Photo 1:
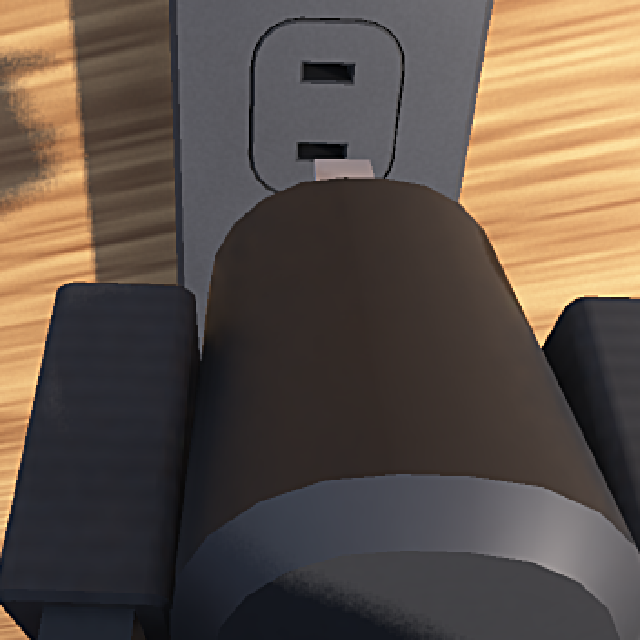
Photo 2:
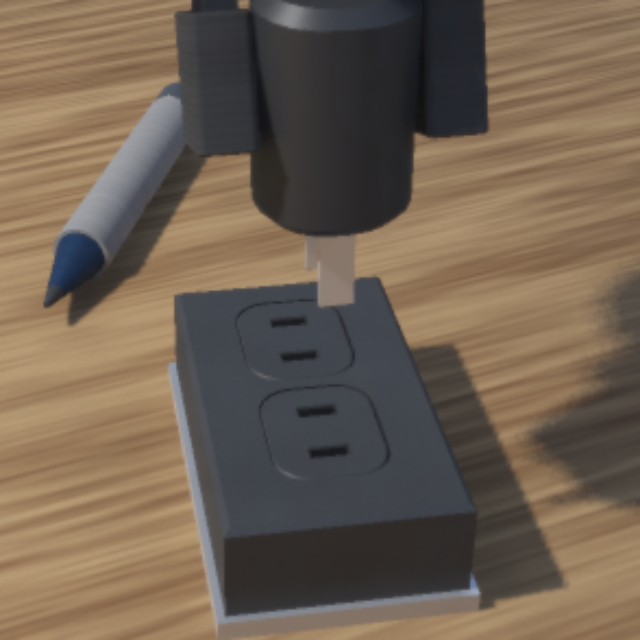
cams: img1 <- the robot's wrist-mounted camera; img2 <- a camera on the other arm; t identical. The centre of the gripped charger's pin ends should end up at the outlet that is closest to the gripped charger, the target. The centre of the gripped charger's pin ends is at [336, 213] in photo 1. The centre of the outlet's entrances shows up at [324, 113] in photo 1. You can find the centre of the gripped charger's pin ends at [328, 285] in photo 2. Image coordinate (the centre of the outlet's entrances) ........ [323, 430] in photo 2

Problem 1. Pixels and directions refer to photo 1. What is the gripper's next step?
It's lined up and straight, so push it straight in.
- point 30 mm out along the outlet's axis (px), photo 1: [336, 199]
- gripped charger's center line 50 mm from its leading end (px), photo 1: [390, 559]
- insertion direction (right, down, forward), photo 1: [0.03, -0.52, 0.85]
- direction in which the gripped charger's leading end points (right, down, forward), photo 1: [0.02, -0.52, 0.85]
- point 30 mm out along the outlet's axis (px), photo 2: [327, 301]
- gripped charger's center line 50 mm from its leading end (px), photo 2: [334, 30]
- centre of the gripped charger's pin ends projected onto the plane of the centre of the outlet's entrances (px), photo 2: [324, 429]
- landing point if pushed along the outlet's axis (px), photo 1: [323, 115]
